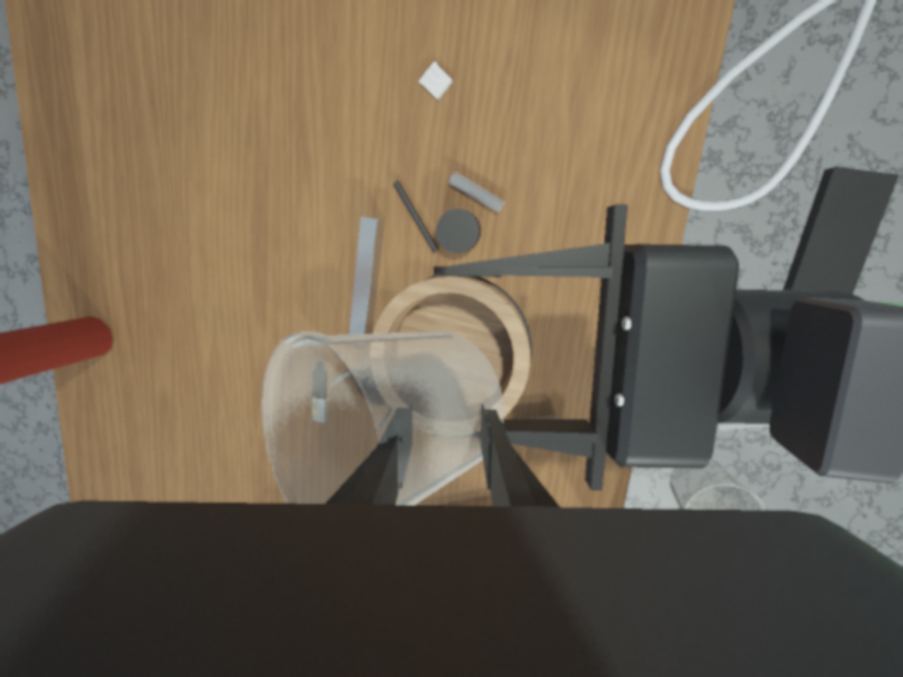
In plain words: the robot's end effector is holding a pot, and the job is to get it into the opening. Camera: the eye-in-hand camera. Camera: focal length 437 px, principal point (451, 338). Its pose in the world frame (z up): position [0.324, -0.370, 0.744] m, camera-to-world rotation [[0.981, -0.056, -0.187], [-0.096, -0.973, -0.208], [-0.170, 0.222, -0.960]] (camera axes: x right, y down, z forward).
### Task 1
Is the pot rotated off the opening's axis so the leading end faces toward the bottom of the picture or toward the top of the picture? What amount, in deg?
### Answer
0 degrees

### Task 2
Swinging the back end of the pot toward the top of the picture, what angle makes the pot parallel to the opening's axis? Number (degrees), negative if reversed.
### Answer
0

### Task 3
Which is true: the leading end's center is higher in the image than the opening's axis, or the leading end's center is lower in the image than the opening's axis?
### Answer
Lower

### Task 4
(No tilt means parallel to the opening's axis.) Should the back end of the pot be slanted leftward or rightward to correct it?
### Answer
It should be slanted rightward.

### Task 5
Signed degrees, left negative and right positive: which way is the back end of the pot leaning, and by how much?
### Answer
-33°

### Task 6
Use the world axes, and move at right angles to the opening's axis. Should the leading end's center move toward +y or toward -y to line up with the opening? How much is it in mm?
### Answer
+y, 10.7 mm

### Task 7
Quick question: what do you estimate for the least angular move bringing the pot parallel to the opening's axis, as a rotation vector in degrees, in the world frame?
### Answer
[3, 33, -2]

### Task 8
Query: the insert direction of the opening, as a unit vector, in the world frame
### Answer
[-0.03, -0.07, -1.00]

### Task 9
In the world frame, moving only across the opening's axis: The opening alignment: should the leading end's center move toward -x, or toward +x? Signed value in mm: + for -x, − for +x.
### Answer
+2.8

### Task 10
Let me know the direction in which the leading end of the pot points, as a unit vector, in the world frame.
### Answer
[0.52, -0.11, -0.85]

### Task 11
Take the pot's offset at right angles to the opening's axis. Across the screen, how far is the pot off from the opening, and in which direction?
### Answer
3.7 mm to the right

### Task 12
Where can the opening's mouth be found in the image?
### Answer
(447, 358)

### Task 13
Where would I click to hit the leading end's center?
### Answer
(447, 398)

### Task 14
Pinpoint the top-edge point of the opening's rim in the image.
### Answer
(447, 292)

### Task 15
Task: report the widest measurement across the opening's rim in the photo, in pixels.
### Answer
132 px

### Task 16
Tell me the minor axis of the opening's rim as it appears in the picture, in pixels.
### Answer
127 px

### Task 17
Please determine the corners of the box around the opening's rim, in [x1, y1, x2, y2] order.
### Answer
[383, 292, 513, 421]

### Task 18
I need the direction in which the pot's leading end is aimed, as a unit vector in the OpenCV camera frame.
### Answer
[0.66, -0.11, 0.74]

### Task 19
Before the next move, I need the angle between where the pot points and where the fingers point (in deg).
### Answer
41 degrees

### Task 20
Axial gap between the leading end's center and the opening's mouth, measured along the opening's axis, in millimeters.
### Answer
Can't tell exactly from nearly end-on: about 16 to 36 mm. A side view would settle it.

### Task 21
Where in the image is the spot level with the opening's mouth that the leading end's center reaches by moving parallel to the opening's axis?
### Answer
(456, 382)
